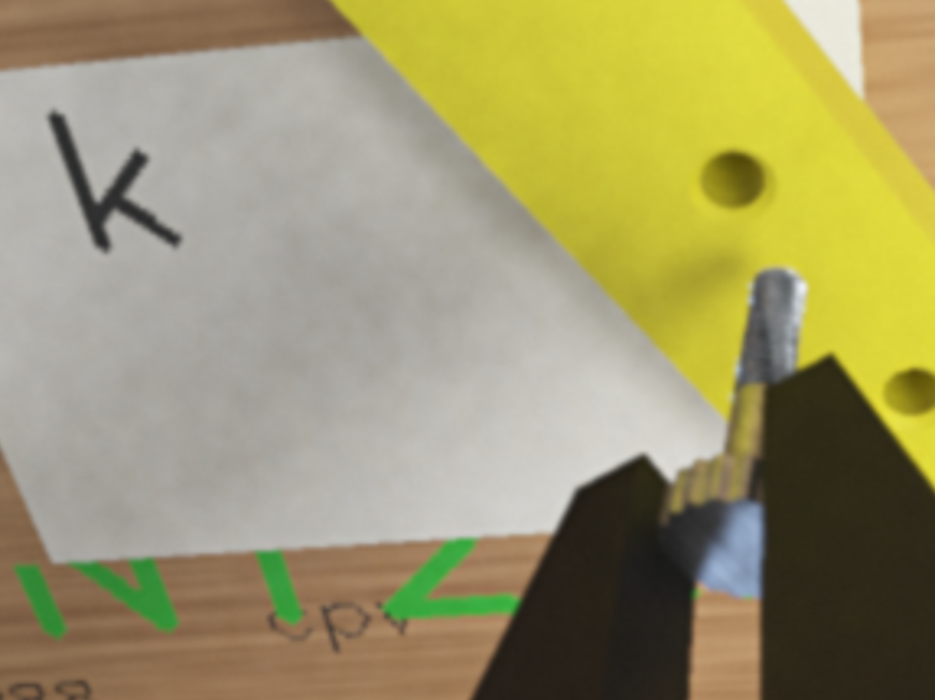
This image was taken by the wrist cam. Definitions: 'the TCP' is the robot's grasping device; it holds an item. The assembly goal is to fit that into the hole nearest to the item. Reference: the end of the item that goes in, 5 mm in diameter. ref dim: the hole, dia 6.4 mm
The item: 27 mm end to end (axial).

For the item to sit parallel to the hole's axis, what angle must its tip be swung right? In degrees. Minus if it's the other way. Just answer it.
-9
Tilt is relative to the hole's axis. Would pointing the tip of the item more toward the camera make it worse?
Yes
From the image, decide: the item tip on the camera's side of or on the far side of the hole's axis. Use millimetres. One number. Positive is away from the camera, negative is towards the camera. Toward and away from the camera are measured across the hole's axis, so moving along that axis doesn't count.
+6
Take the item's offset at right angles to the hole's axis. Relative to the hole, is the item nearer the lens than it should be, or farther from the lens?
Farther
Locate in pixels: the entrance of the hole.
(732, 186)
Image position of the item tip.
(779, 284)
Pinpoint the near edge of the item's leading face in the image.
(777, 265)
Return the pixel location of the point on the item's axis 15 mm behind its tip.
(759, 415)
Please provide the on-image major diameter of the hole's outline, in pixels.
67
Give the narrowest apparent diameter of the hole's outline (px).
58
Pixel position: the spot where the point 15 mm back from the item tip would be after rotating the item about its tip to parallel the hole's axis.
(788, 392)
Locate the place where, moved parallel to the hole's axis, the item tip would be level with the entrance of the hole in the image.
(775, 238)
